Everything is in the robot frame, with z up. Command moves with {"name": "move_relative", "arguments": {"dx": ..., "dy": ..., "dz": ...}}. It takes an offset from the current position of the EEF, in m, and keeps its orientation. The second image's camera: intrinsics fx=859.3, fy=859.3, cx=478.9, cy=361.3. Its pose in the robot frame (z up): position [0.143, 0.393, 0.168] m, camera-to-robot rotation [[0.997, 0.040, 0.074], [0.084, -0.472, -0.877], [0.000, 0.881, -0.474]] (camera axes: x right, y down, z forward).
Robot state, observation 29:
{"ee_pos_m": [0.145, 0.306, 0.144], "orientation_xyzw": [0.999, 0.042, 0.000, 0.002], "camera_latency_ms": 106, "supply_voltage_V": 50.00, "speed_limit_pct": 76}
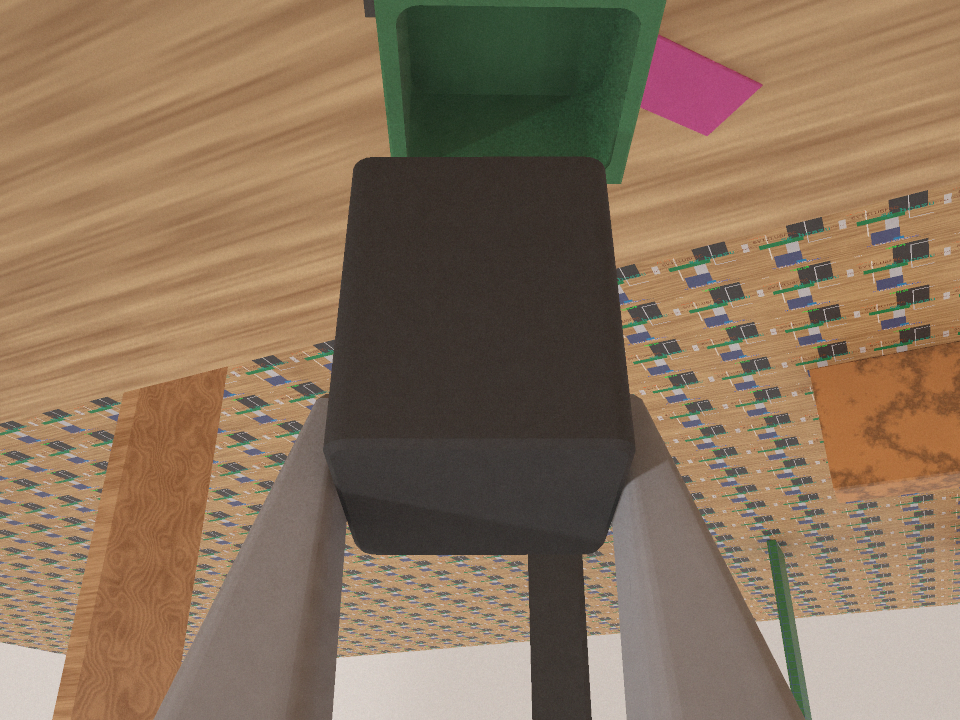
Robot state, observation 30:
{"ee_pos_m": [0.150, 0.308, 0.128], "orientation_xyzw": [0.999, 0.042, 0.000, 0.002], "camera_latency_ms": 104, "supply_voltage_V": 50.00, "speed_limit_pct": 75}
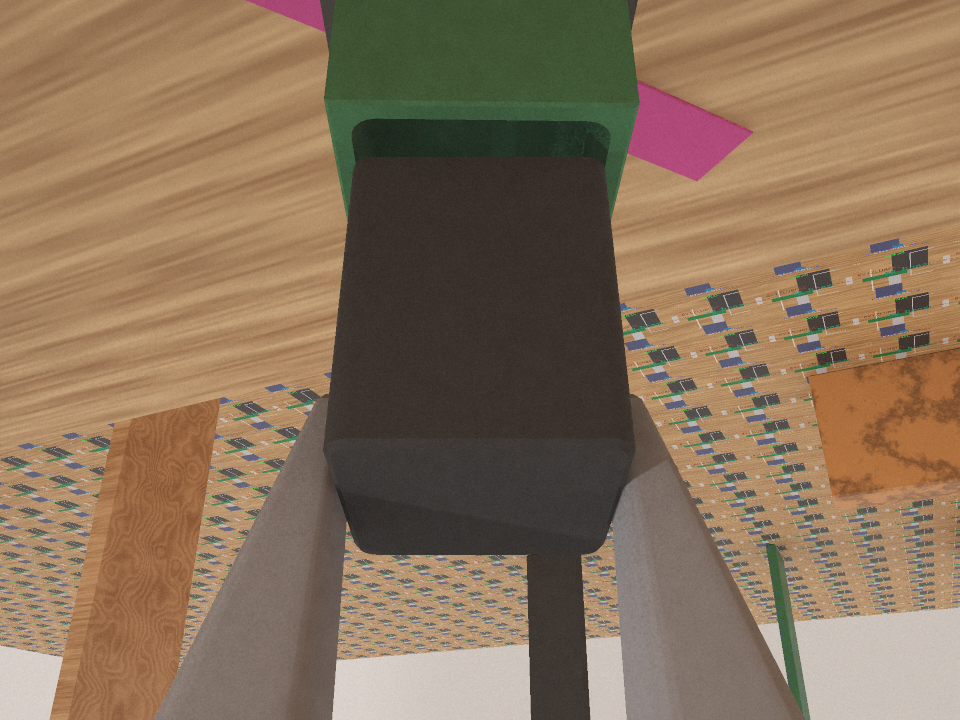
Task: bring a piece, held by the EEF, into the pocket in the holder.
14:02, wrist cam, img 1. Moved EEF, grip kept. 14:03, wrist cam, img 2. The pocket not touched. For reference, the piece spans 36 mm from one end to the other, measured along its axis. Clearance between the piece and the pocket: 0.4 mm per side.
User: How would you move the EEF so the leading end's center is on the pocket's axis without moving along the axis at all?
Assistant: {"name": "move_relative", "arguments": {"dx": 0.000, "dy": 0.002, "dz": 0.000}}

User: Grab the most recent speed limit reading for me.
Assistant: 75%

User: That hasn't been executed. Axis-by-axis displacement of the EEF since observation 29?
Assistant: [0.005, 0.002, -0.016]

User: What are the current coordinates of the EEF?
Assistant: [0.150, 0.308, 0.128]
